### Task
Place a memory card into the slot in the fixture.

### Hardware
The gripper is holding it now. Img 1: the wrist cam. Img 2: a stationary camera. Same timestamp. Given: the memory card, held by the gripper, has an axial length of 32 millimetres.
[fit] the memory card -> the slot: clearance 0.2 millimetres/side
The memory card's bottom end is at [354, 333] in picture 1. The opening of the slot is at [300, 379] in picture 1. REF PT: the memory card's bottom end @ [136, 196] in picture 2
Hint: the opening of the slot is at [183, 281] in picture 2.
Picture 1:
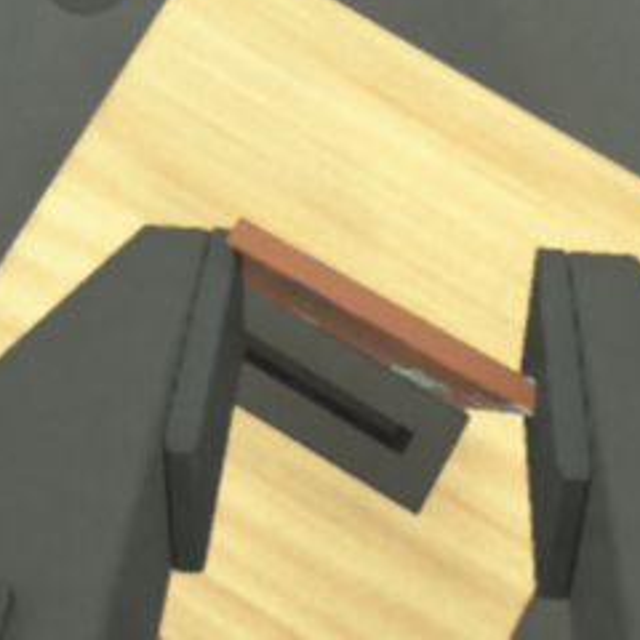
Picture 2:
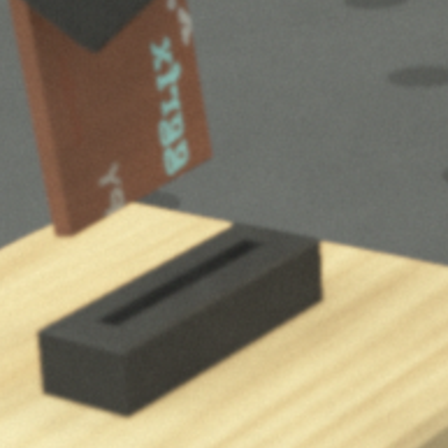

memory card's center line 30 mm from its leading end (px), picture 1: [381, 315]
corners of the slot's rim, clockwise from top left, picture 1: [201, 303], [415, 433], [402, 457], [187, 326]
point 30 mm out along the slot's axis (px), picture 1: [295, 424]
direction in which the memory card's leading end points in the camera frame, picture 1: [-0.06, 0.30, 0.95]
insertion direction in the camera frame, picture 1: [-0.03, 0.19, 0.98]
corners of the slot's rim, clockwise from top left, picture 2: [95, 321], [244, 239], [265, 243], [116, 326]
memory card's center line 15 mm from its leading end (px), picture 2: [110, 53]
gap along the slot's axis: 0.007 m
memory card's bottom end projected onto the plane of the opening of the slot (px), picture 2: [141, 262]
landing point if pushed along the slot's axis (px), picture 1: [352, 328]
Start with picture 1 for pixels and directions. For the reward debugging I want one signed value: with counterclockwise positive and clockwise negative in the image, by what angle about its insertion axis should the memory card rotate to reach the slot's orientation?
-2°
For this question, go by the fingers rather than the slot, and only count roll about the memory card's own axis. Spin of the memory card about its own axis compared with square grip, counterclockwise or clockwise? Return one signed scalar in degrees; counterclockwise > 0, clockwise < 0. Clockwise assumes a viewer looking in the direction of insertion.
-25
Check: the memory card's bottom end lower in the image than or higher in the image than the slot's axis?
higher
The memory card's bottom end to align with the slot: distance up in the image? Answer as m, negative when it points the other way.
-0.005
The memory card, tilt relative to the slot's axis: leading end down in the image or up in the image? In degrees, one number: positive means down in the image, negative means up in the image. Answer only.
+6
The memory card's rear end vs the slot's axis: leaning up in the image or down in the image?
up
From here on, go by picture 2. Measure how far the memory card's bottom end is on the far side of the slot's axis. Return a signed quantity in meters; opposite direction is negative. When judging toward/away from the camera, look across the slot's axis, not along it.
+0.006
